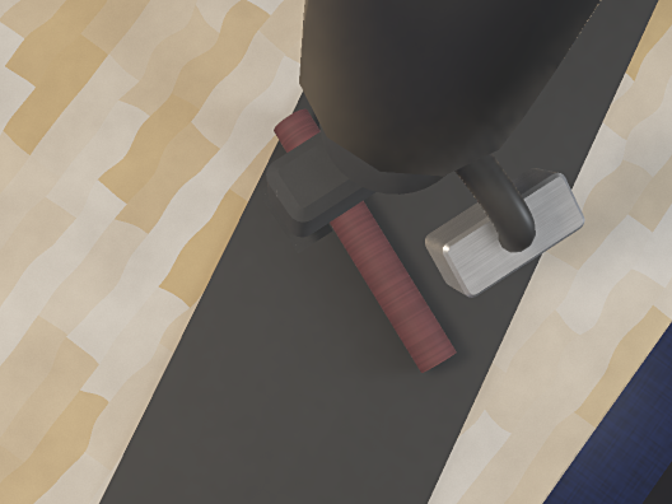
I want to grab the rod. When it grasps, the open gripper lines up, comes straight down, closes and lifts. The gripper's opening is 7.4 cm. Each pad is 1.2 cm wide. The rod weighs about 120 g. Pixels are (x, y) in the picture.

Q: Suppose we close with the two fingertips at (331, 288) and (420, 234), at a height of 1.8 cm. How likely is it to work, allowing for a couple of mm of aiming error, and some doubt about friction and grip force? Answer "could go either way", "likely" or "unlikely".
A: could go either way
